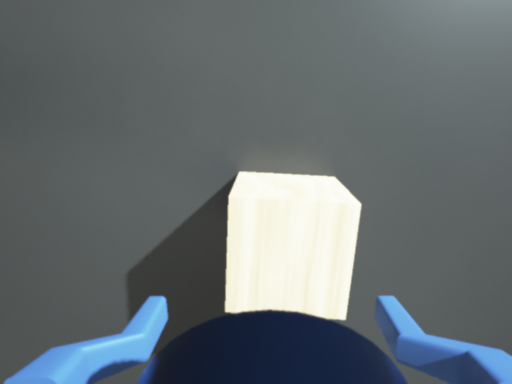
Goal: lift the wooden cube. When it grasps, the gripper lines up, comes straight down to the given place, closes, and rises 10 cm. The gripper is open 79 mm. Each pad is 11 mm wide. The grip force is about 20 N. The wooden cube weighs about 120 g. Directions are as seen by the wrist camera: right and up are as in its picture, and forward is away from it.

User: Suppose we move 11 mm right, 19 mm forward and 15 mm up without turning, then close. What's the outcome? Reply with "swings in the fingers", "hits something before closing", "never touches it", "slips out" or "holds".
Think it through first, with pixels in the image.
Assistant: Open fingertips: (202, 260) and (383, 258)
Their height above the table: 66 mm
Way in: clear.
Between the pads: nothing. They close 8 mm short of it.
Answer: never touches it

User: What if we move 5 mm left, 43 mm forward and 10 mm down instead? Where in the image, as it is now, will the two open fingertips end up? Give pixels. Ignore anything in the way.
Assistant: (179, 298) and (333, 298)

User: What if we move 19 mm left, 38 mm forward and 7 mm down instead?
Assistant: (149, 297) and (308, 296)

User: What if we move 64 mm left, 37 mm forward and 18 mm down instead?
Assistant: (58, 317) and (216, 317)

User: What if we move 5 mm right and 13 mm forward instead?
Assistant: (186, 298) and (375, 297)

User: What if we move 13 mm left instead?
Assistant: (134, 309) and (341, 308)

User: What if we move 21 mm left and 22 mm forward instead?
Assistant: (133, 291) and (309, 291)
